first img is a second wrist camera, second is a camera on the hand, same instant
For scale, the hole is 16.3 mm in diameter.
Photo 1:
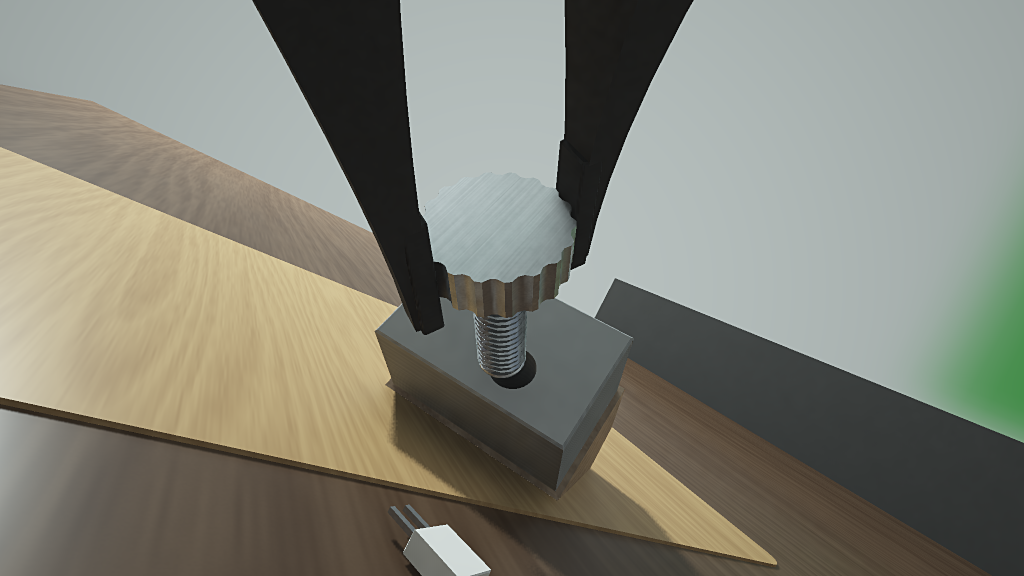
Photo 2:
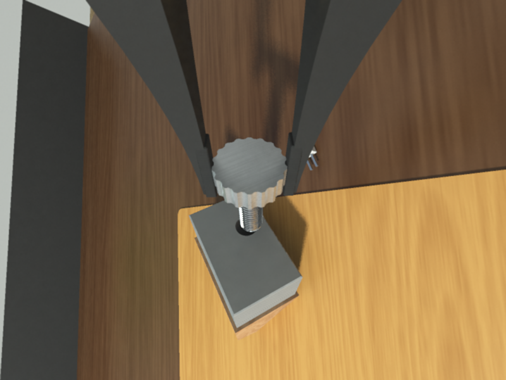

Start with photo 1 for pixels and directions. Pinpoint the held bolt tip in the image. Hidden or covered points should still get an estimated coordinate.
[501, 358]
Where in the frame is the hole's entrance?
[512, 367]
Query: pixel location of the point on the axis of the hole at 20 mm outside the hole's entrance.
[512, 335]
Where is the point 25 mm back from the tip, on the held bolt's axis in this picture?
[500, 312]
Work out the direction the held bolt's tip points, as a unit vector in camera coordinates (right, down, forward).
[0.01, 0.64, 0.77]
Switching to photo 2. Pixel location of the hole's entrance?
[246, 225]
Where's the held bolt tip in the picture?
[251, 222]
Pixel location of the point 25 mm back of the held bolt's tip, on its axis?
[250, 202]
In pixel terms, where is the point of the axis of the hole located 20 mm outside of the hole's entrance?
[245, 210]
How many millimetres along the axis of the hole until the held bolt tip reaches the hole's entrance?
7.2 mm
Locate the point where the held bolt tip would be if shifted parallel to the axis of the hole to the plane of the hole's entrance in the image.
[251, 227]
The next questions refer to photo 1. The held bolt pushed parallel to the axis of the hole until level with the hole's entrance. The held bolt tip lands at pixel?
[502, 369]
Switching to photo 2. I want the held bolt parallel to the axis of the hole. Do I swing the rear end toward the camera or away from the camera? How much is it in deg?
Away, 1.2°
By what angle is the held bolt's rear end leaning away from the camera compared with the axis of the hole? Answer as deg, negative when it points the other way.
-1.2
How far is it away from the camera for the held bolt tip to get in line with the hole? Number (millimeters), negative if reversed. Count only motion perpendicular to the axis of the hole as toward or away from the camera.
1.2
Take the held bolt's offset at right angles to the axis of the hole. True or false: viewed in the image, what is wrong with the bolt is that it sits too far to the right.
True
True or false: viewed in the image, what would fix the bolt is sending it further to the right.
False
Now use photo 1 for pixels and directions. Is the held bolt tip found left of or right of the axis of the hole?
Left
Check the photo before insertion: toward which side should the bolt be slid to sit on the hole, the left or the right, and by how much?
The right, 3.6 mm
